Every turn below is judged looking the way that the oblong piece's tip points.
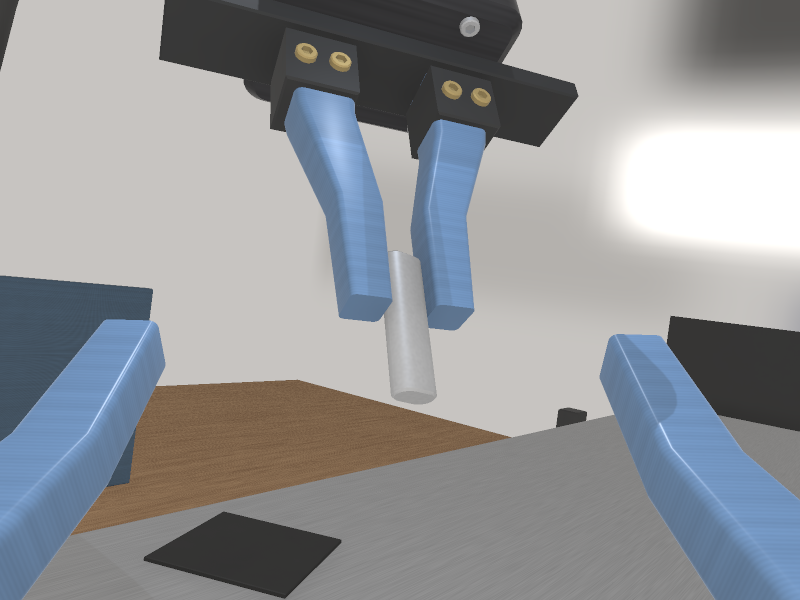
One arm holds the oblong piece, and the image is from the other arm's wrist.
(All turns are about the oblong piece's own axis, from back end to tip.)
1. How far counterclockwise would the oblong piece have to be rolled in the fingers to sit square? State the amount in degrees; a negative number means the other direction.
-16.7
